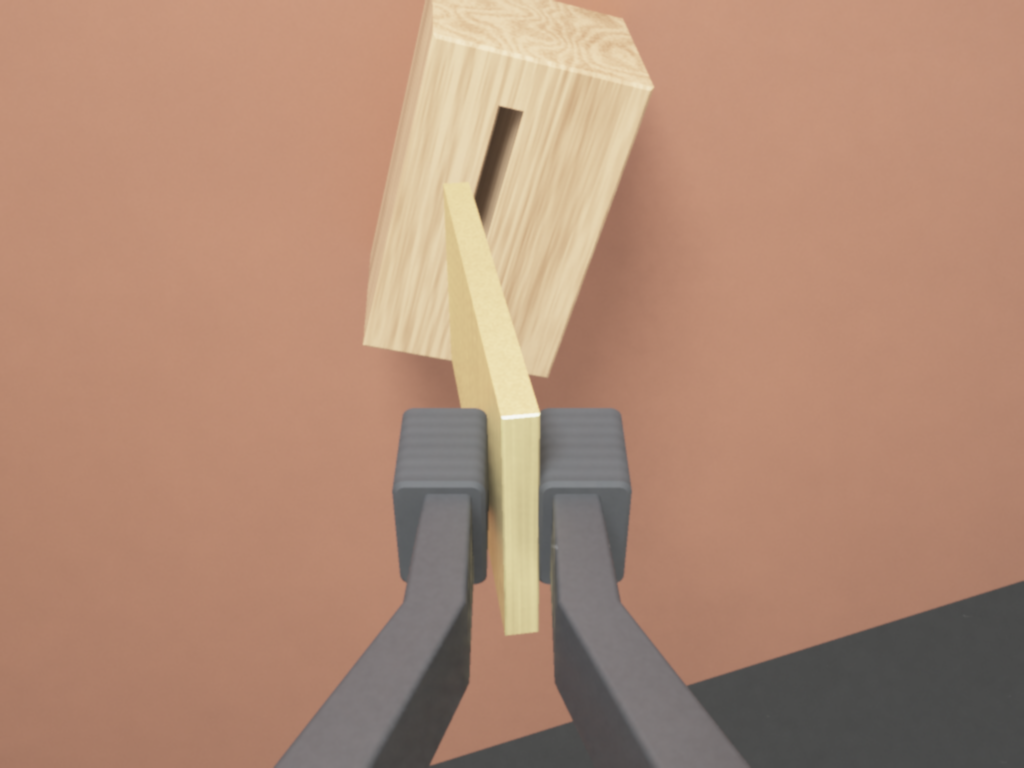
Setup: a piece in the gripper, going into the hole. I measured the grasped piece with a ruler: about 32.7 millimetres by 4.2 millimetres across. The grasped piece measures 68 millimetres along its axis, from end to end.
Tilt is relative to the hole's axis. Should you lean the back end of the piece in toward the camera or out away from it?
away
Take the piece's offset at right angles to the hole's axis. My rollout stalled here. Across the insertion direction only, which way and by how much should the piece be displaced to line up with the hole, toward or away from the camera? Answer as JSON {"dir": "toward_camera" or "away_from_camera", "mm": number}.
{"dir": "toward_camera", "mm": 2.3}
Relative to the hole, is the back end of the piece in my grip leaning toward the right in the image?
Yes
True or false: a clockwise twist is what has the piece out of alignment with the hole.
False
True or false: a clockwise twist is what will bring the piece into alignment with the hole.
True
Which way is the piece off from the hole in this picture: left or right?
left
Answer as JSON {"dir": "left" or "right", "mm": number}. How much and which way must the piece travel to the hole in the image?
{"dir": "right", "mm": 6.3}
